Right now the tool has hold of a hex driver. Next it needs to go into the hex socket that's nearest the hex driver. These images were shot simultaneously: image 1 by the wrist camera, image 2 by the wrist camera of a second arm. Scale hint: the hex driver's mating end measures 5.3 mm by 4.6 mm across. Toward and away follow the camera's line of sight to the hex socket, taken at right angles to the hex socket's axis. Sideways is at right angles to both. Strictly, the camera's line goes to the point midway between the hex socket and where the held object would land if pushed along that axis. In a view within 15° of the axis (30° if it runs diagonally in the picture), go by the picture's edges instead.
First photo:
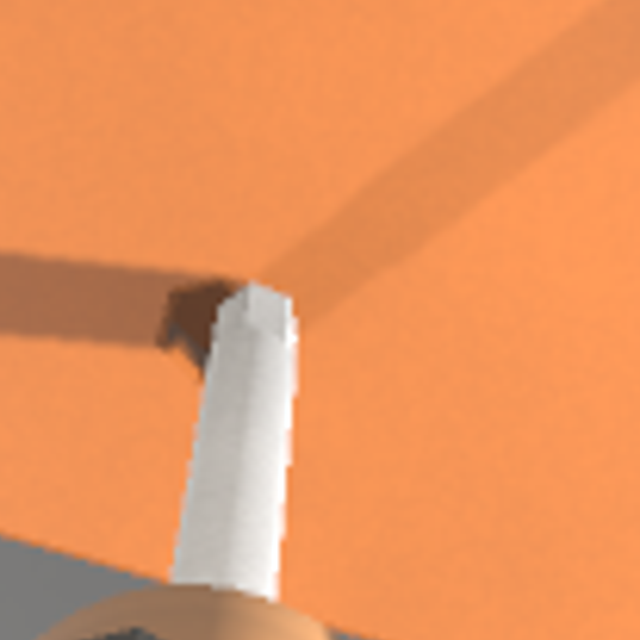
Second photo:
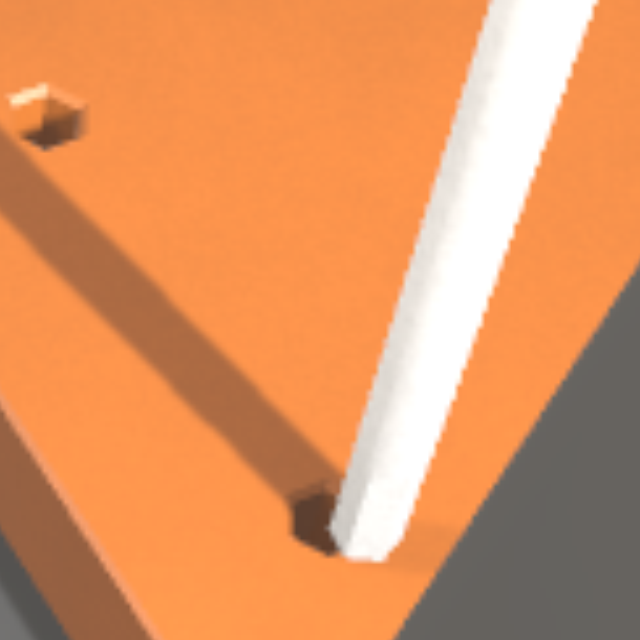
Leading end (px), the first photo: [257, 320]
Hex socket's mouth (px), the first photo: [210, 328]
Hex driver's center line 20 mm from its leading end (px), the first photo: [244, 423]
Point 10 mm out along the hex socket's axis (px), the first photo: [205, 366]
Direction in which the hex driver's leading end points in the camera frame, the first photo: [0.10, -0.13, 0.99]
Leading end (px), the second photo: [364, 536]
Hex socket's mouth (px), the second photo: [328, 517]
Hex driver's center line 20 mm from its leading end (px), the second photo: [426, 351]
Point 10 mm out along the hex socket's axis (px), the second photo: [363, 426]
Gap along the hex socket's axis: 0.3 mm
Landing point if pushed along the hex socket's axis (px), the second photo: [363, 538]
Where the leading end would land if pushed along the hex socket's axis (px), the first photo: [258, 319]
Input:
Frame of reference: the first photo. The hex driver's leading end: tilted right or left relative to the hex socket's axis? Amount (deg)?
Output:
1.0 deg right
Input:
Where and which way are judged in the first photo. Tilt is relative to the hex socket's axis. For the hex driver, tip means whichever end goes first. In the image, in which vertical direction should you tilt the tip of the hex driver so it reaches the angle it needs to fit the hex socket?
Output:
Down
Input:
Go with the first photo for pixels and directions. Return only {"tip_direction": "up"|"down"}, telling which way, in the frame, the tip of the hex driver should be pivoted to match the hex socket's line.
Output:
{"tip_direction": "down"}
